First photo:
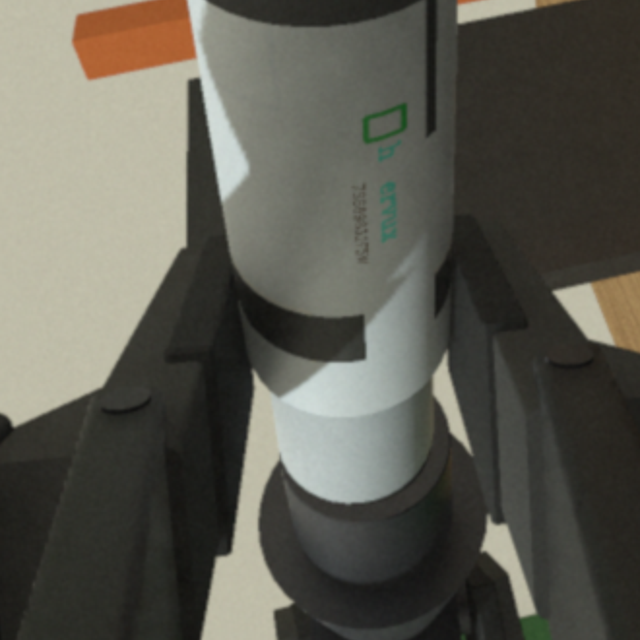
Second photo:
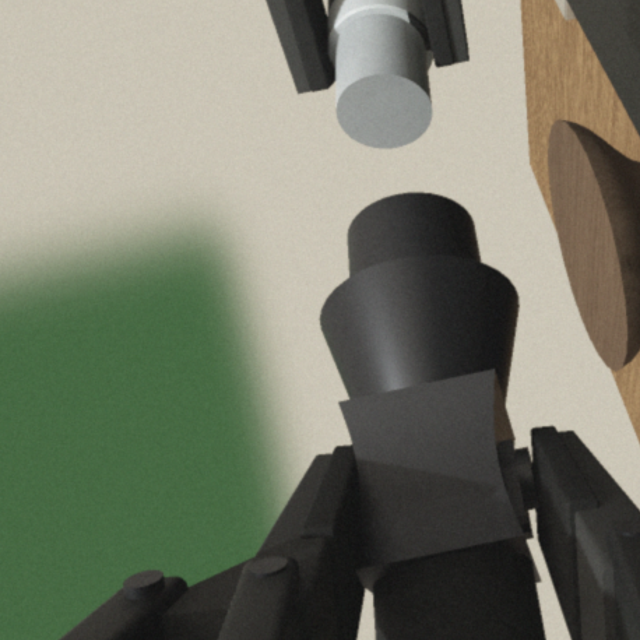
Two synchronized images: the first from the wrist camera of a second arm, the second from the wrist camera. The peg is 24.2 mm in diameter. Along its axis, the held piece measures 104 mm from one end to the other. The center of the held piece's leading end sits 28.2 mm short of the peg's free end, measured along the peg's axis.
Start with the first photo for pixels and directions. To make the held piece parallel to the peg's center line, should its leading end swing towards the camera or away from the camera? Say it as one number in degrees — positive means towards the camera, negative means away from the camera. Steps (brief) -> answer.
Leading end at (365, 439)
50 mm back along its center line: (380, 568)
If it were straight, that would be at (373, 571)
The difference has a component of 2.4 px away from the camera
At about 4.65 px/mm, that's 2.4 / 4.65 = 0.5 mm
Its tail end leans asin(0.5 / 50) = 1° that way, so its leading end points towards the camera
=> -1
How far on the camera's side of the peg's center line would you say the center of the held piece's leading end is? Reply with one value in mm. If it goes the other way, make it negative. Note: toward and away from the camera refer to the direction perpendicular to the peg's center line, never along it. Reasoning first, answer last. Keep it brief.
The first photo: leading end at (365, 439), peg at (355, 429)
The second photo: leading end at (411, 235), peg at (384, 113)
Let g be the gap along the axis, d the offset away from the first photo's camera, and s the offset to the right in the first photo
s ≈ 1.5 mm
In the first photo it looks 2.0 mm out along the axis: 0.54 g - 0.84 d + 0.01 s = 2.0
In the second photo it looks 29.8 mm out along the axis: 0.65 g + 0.74 d - 0.17 s = 29.8
Solving: g = 28.3 mm, d = 15.8 mm
=> -15.8
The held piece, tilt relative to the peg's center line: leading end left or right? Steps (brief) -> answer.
Leading end at (365, 439)
50 mm back along its center line: (380, 568)
If it were straight, that would be at (373, 571)
The difference has a component of 7.6 px right
At about 4.66 px/mm, that's 7.6 / 4.66 = 1.6 mm
Its tail end leans asin(1.6 / 50) = 2° that way, so its leading end points left
=> left
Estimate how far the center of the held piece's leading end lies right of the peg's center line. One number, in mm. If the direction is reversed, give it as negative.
+1.5
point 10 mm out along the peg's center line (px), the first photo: (358, 464)
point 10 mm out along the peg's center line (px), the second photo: (386, 140)
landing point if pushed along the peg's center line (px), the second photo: (405, 156)
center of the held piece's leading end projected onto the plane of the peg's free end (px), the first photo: (359, 345)
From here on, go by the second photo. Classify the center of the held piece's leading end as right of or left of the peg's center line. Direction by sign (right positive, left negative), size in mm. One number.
+4.7
